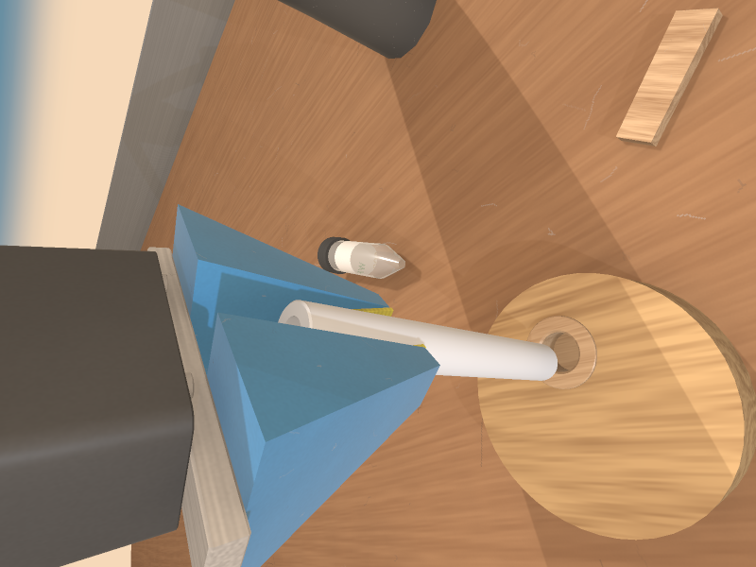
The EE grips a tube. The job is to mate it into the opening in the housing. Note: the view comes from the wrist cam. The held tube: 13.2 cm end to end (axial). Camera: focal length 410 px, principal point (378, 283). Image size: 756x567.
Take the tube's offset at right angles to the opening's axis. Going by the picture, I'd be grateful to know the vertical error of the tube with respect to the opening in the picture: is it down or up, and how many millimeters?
Down, 4 mm
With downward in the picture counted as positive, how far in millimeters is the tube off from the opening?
+4 mm
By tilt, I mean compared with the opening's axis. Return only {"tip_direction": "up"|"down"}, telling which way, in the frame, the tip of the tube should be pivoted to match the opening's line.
{"tip_direction": "up"}
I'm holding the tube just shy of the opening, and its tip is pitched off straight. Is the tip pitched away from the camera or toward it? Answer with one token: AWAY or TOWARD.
AWAY
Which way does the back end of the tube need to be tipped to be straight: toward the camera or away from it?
The back end needs to be tipped away from the camera.
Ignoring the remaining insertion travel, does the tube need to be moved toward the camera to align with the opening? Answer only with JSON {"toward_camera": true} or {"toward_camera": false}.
{"toward_camera": true}
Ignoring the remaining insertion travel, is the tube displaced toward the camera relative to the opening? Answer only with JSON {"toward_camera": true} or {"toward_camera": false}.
{"toward_camera": false}
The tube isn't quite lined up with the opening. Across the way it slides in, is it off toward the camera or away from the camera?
away
